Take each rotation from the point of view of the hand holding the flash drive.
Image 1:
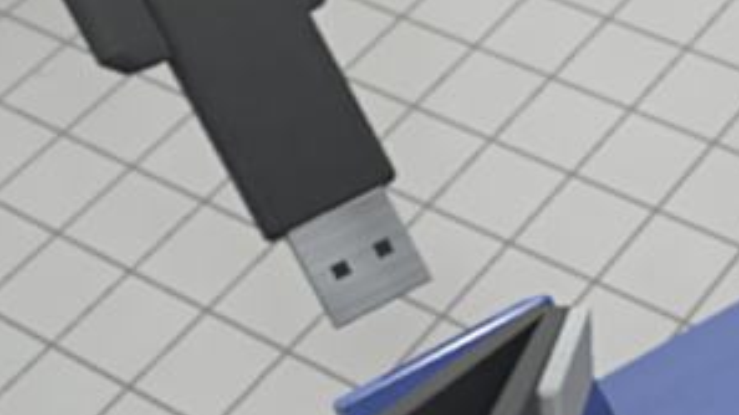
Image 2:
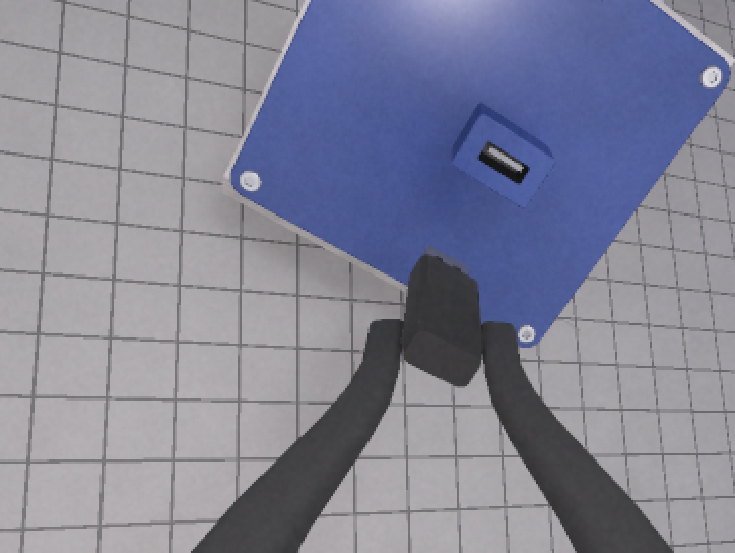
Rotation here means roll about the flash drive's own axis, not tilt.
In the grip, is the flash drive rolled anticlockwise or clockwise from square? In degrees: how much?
28.5 degrees clockwise

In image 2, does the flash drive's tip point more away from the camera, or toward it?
away
